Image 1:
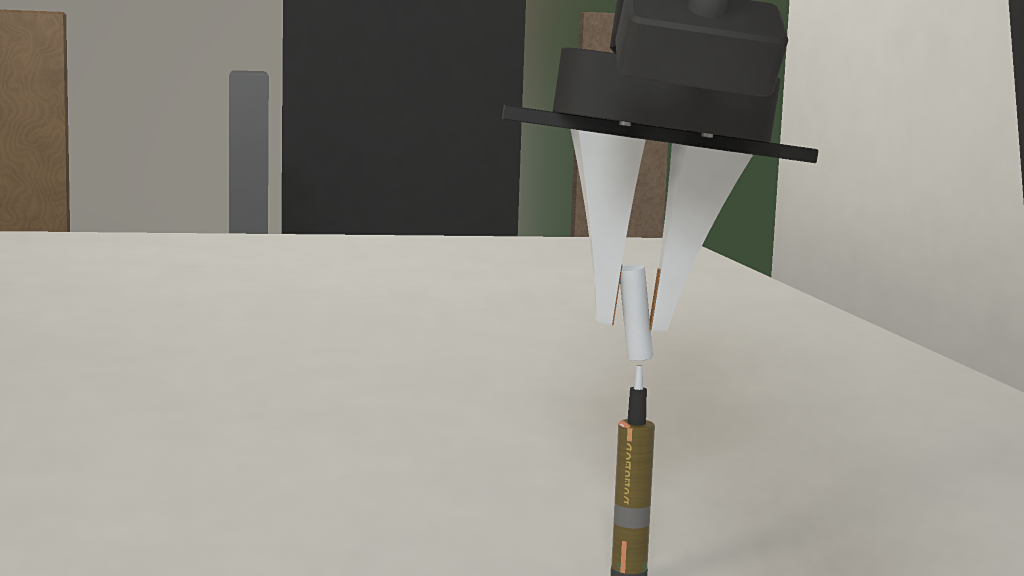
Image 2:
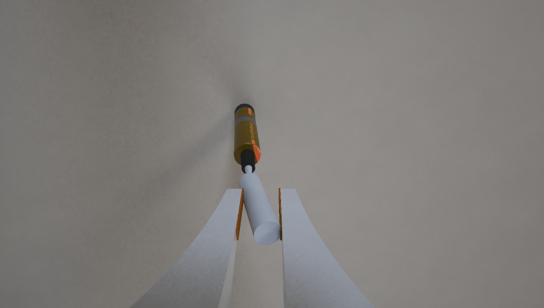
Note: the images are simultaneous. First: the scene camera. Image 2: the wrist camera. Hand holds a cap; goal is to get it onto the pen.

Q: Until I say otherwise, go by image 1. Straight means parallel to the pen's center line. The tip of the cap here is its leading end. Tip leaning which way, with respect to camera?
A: Away from the camera.

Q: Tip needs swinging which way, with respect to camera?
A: Toward the camera.

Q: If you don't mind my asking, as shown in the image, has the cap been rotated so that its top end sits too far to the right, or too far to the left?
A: Its top end sits 8° too far to the left.
